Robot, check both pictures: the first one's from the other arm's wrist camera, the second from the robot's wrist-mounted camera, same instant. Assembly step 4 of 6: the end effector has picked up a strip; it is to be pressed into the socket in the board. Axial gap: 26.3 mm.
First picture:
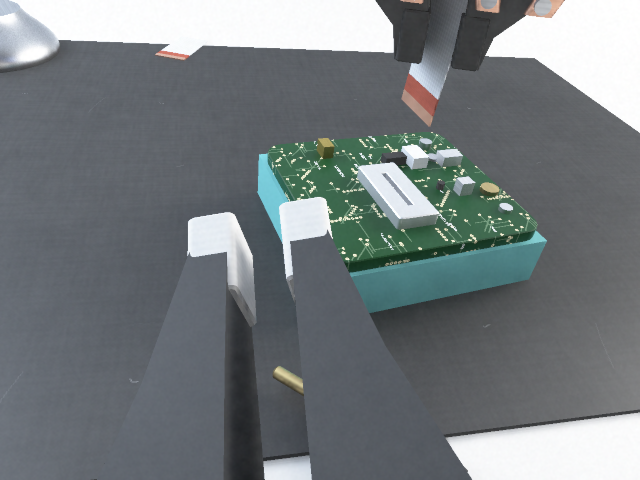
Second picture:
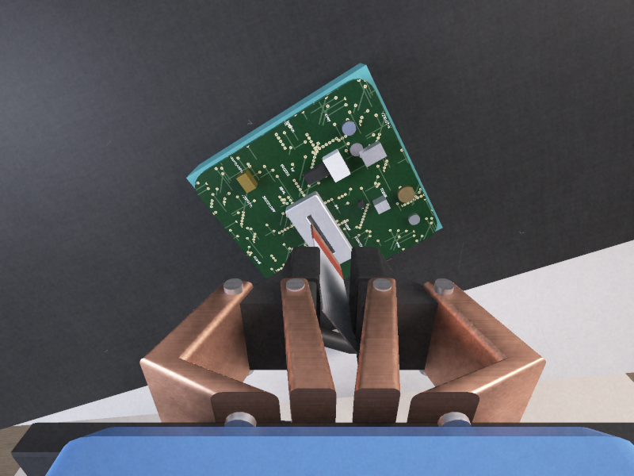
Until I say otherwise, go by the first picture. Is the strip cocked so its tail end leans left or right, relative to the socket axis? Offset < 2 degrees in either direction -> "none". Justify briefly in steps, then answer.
Leading end at (415, 112)
30 mm back along its center line: (441, 27)
If it were straight, that would be at (435, 25)
The difference has a component of 6.1 px right
At about 3.12 px/mm, that's 6.1 / 3.12 = 2.0 mm
Its tail end leans asin(2.0 / 30) = 4° that way, so its leading end points left
Final answer: Right
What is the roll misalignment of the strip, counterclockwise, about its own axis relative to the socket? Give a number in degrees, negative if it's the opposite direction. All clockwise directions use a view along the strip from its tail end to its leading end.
0
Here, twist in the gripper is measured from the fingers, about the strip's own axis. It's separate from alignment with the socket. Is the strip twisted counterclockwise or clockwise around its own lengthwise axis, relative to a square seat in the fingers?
Counterclockwise
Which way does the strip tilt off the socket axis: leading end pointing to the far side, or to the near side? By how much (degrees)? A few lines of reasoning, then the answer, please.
Leading end at (415, 112)
30 mm back along its center line: (441, 27)
If it were straight, that would be at (435, 25)
The difference has a component of 0.3 px to the near side
At about 0.83 px/mm, that's 0.3 / 0.83 = 0.4 mm
Its tail end leans asin(0.4 / 30) = 1° that way, so its leading end points to the far side
Final answer: 1 degree to the far side
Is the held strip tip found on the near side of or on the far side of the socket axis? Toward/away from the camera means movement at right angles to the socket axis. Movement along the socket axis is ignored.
Far side
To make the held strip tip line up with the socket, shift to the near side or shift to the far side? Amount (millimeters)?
10.2 mm to the near side
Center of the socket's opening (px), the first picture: (396, 187)
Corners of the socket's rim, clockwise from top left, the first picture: (381, 172), (386, 172), (413, 204), (408, 204)
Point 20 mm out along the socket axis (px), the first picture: (407, 140)
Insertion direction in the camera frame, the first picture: [-0.10, 0.78, 0.62]
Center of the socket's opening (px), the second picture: (321, 235)
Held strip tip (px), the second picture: (325, 245)
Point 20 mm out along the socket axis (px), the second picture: (322, 259)
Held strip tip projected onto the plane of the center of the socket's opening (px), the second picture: (323, 215)
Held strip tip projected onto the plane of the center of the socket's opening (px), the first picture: (400, 174)
